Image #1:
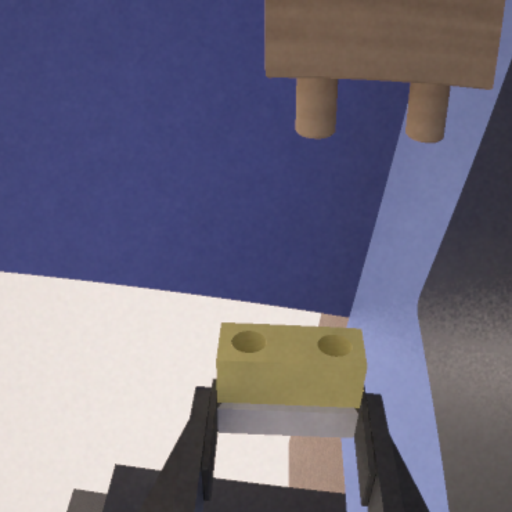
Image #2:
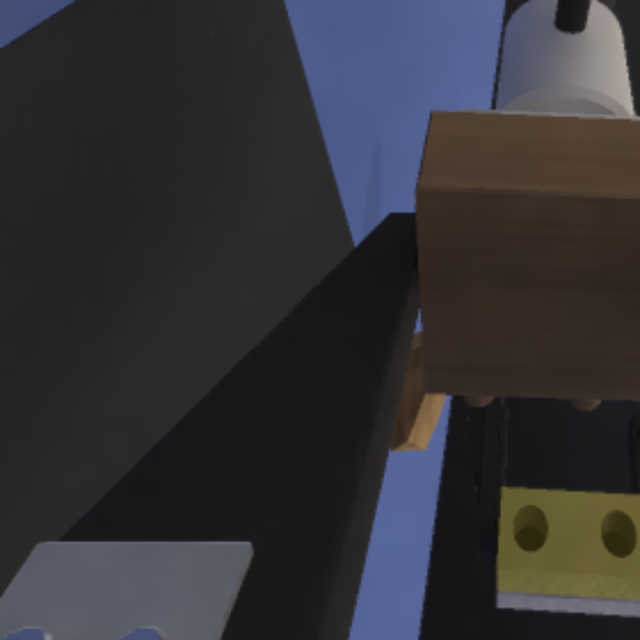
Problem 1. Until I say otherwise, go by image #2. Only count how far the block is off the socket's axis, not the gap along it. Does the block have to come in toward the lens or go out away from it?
in

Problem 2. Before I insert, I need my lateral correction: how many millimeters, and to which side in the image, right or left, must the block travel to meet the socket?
11 mm, right

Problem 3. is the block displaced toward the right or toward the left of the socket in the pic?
toward the left

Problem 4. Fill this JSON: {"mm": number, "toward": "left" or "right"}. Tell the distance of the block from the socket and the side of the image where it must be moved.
{"mm": 11, "toward": "right"}

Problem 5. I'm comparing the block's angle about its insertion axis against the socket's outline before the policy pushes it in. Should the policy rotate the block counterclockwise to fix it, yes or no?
No.

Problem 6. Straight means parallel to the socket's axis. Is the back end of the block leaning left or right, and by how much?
Right, 2°
